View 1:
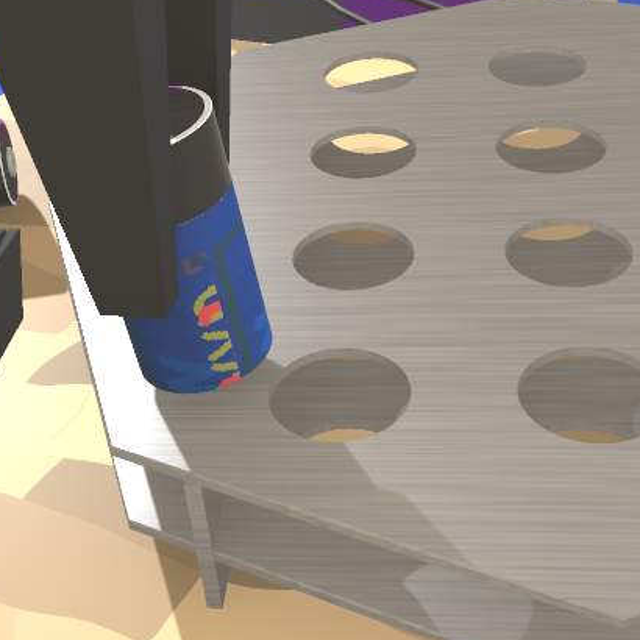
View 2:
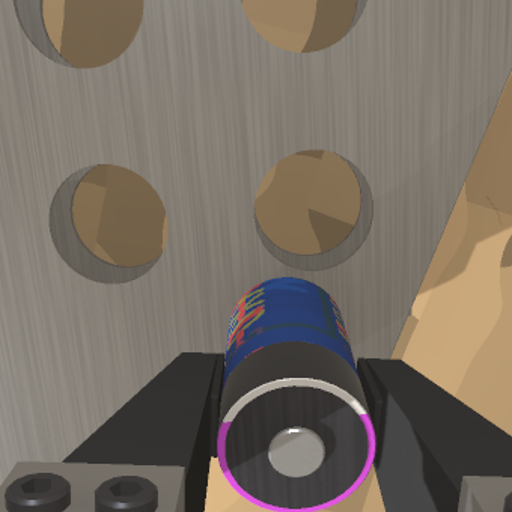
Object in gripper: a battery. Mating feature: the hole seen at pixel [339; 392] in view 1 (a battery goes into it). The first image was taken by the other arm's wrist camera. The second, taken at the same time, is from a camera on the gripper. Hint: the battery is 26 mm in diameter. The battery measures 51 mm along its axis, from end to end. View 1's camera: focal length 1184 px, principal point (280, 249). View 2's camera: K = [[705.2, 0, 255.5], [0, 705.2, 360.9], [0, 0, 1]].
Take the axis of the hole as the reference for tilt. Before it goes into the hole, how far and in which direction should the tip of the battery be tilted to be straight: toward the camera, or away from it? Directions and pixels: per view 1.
2° away from the camera
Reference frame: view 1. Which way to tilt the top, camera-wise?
Toward the camera.
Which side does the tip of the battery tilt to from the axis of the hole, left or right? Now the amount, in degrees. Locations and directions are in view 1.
6° right
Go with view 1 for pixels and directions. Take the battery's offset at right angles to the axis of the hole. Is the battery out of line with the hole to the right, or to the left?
left
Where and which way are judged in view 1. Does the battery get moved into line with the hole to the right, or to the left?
right
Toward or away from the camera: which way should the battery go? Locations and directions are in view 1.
Toward the camera
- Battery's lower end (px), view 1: (206, 350)
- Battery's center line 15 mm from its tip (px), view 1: (187, 287)
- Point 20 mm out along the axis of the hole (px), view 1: (331, 305)
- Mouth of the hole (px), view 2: (313, 211)
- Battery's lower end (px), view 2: (285, 331)
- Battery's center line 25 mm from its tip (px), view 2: (290, 380)
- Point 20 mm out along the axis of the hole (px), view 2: (321, 224)
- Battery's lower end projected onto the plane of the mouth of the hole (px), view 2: (285, 326)
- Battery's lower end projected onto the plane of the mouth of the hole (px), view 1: (208, 366)
